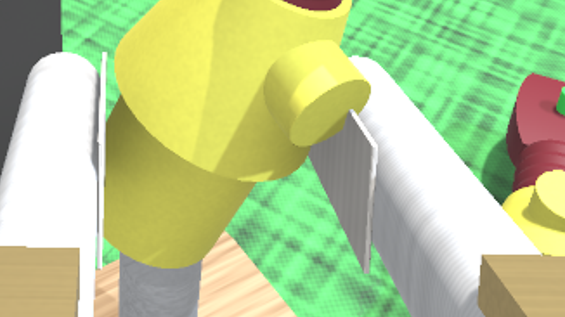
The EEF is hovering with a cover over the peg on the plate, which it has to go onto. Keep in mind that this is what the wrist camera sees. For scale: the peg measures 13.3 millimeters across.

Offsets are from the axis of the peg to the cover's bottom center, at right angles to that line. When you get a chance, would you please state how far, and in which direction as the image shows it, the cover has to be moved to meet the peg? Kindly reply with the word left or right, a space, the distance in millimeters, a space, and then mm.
right 2.4 mm
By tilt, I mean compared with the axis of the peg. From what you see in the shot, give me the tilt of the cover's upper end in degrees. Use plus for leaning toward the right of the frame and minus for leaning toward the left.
21°
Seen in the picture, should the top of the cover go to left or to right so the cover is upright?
left
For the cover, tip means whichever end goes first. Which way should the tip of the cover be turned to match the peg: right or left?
Right
